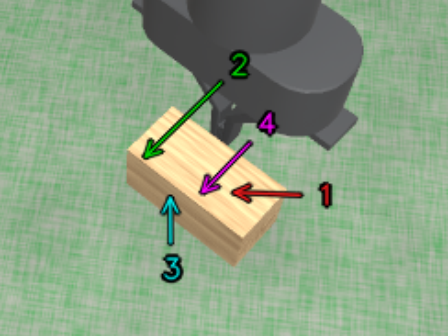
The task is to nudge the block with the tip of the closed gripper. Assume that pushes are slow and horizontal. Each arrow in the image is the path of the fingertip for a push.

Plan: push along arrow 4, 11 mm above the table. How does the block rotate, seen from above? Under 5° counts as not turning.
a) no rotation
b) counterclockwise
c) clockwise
a
